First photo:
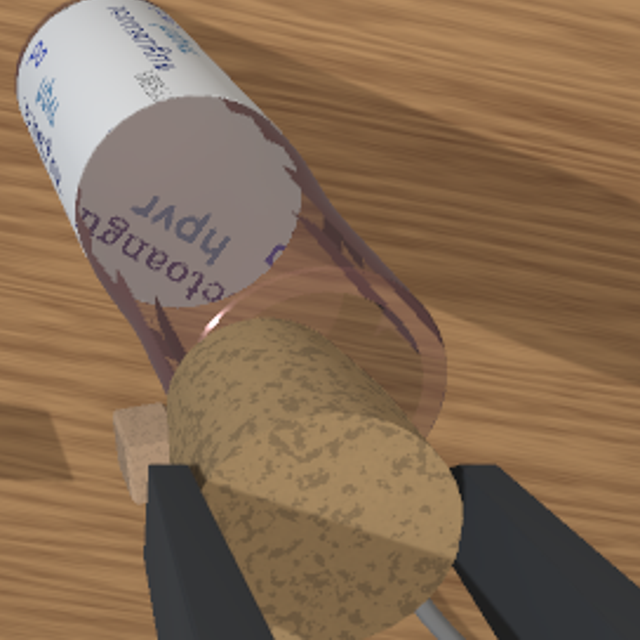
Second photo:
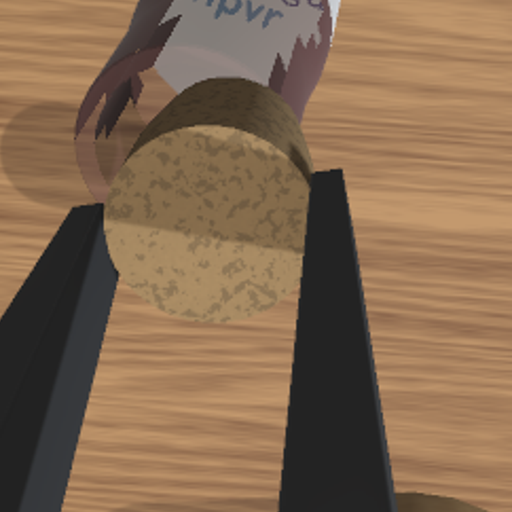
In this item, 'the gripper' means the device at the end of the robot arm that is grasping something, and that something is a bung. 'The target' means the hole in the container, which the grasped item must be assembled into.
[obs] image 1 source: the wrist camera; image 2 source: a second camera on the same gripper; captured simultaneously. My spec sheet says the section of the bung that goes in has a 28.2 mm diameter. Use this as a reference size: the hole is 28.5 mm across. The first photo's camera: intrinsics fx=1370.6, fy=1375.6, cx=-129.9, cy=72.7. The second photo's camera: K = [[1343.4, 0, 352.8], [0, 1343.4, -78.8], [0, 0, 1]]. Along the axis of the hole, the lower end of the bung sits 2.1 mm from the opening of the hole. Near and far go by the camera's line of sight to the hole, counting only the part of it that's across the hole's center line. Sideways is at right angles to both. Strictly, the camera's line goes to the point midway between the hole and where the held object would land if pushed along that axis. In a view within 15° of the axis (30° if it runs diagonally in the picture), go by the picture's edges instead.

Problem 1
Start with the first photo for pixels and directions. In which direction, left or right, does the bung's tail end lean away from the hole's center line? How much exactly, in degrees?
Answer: 3° left
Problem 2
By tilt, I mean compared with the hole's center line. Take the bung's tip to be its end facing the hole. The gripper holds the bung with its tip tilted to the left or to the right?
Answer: The tip is tilted to the right.
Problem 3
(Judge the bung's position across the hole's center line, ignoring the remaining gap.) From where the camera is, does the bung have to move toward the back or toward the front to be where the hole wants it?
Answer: back
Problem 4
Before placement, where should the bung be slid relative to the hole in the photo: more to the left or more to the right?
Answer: It should be slid more to the right.
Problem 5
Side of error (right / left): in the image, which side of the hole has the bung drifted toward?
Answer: Left
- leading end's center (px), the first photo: (259, 401)
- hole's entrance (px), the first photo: (315, 391)
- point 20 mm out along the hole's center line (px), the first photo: (376, 481)
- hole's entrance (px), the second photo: (182, 147)
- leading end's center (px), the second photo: (229, 147)
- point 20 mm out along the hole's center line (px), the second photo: (157, 203)
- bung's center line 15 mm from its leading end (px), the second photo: (219, 187)
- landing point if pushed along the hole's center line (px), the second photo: (231, 141)
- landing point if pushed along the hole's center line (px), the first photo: (254, 392)
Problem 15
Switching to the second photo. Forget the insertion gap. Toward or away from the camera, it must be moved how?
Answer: Away from the camera
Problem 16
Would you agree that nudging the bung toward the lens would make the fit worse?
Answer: Yes
